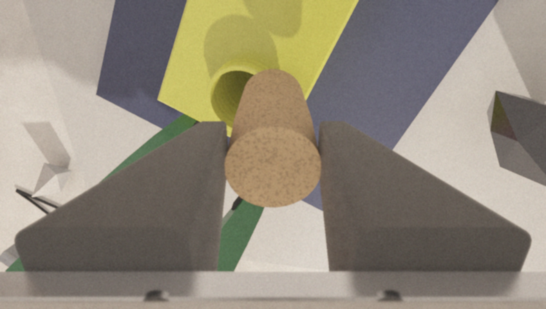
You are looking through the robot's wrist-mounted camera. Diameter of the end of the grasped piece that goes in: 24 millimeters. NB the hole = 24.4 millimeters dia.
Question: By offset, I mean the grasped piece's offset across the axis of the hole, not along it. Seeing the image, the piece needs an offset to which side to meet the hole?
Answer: The left
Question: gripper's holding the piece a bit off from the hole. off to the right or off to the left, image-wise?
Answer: to the right
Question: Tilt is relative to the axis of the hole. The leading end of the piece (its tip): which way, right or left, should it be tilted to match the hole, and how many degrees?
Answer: Right, 15°
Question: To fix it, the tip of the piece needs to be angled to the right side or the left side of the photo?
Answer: It needs to be angled to the right side.
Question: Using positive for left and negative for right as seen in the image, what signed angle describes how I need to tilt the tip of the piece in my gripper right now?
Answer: -15°
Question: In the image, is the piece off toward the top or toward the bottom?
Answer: Top
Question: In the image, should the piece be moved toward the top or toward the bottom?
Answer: Bottom
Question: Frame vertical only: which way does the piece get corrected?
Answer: Toward the bottom
